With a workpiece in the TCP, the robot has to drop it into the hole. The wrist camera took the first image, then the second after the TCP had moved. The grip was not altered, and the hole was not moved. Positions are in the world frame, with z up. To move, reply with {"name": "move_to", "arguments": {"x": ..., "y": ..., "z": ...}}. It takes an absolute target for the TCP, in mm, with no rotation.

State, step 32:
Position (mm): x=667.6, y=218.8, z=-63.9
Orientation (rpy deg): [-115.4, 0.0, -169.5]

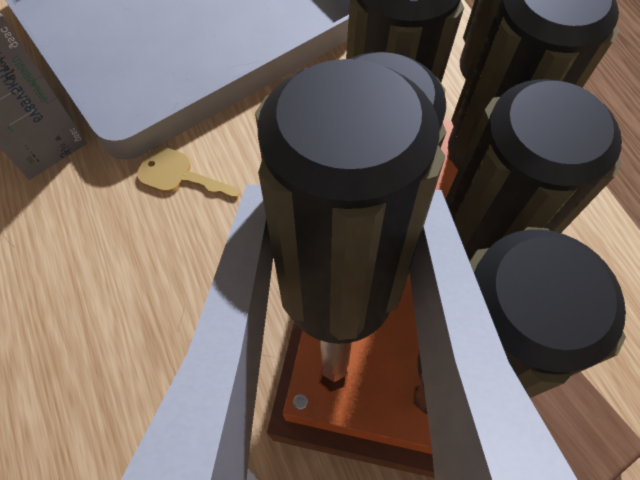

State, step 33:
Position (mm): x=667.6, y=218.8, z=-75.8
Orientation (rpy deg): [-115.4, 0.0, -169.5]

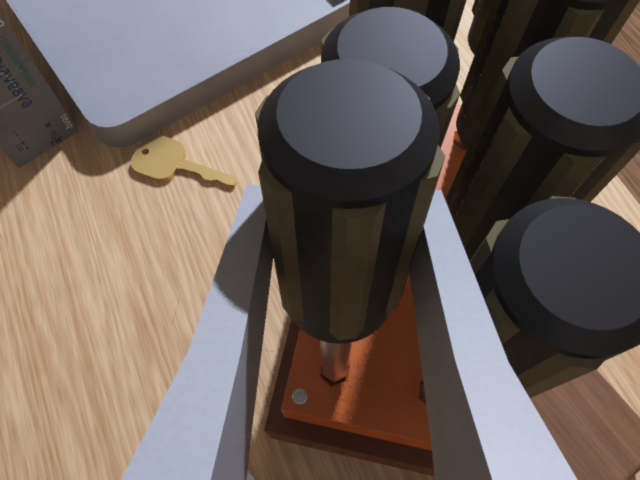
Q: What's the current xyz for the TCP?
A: x=667.6, y=218.8, z=-75.8
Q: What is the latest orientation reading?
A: [-115.4, 0.0, -169.5]
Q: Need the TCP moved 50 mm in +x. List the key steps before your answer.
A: Now at x=667.6, y=218.8, z=-75.8
Move by x=50.0, y=0.0, z=0.0
x: 667.6 + 50.0 = 717.6
y: 218.8 + 0.0 = 218.8
z: -75.8 + 0.0 = -75.8
Answer: {"name": "move_to", "arguments": {"x": 717.6, "y": 218.8, "z": -75.8}}
